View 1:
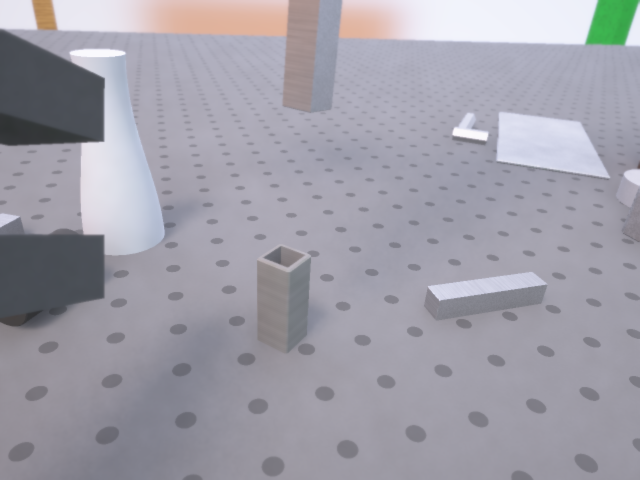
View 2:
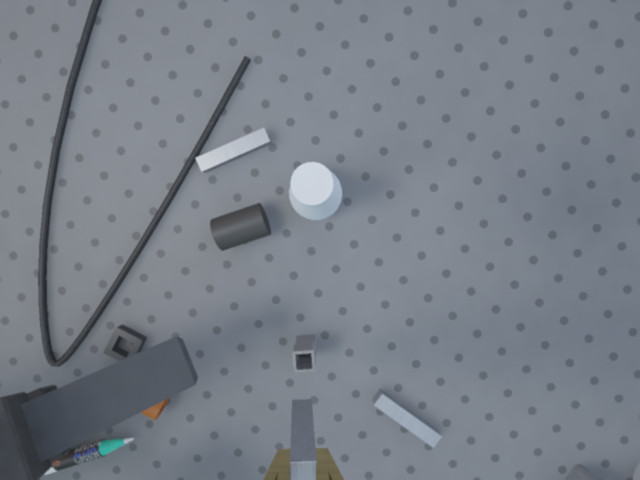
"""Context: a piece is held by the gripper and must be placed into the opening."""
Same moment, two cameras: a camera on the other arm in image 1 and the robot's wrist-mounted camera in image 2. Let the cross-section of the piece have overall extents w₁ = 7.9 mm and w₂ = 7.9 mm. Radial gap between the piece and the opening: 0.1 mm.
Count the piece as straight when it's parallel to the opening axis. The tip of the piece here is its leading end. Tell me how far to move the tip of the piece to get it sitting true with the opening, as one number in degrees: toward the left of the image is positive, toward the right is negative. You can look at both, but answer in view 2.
-4°
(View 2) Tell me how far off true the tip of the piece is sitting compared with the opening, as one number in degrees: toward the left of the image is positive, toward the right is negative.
4°
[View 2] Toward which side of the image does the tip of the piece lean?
Left
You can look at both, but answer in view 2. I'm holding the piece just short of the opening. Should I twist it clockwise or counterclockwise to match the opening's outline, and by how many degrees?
Counterclockwise, 4 degrees.
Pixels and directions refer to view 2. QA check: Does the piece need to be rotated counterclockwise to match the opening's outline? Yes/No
Yes
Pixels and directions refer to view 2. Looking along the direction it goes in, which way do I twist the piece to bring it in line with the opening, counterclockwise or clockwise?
Twist it 4° counterclockwise.
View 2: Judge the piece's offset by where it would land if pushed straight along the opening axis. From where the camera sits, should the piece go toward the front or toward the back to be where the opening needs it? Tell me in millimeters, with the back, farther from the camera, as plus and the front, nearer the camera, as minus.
-4 mm
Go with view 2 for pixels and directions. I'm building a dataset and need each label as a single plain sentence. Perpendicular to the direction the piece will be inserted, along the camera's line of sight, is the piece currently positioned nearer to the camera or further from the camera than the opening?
It is positioned further from the camera.
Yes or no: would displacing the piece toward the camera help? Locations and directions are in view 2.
Yes
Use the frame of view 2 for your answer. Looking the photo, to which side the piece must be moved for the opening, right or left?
Left
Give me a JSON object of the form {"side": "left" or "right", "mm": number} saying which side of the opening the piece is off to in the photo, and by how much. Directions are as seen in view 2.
{"side": "right", "mm": 2}
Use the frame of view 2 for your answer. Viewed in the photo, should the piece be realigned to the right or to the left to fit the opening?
Left
